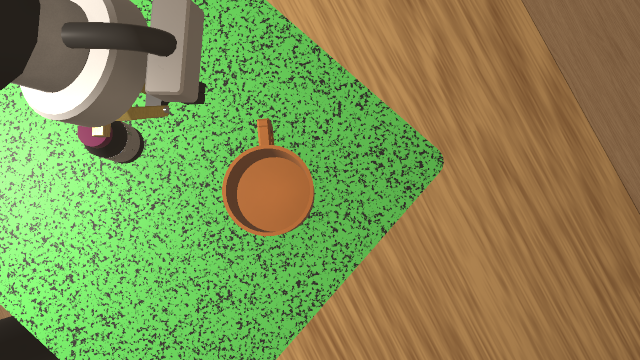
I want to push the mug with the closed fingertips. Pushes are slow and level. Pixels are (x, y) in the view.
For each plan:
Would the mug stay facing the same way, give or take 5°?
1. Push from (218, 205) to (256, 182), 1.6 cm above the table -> No.
